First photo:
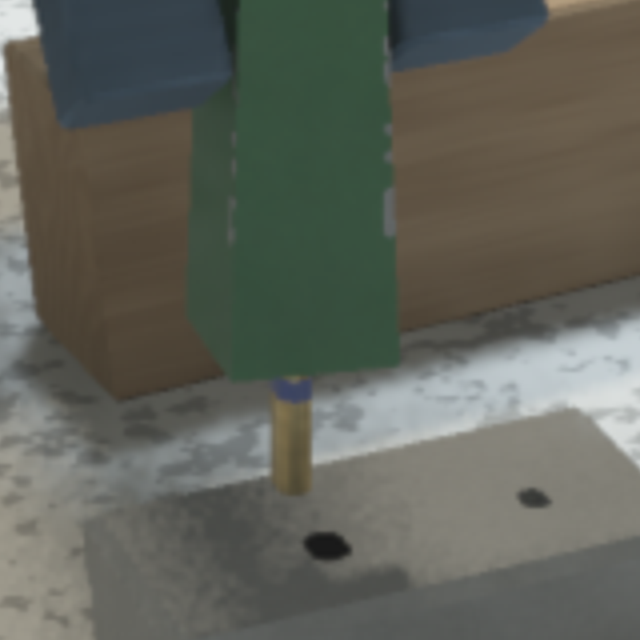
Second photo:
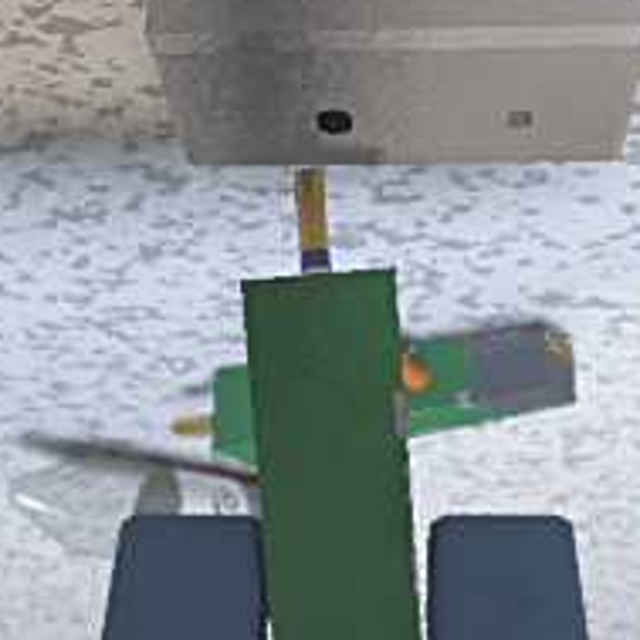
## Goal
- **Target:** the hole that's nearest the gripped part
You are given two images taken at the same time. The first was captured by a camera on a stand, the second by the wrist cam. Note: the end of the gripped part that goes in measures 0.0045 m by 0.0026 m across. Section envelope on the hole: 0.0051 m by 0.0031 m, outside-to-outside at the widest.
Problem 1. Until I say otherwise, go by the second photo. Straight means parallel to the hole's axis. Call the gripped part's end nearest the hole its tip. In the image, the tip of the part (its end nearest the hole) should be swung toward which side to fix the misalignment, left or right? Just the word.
right

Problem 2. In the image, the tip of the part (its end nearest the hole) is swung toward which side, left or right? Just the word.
left

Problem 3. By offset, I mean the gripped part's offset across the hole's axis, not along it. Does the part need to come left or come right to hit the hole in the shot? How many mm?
Right, 2 mm

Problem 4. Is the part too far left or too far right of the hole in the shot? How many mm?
Left, 2 mm

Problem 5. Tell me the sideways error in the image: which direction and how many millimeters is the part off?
Left, 2 mm
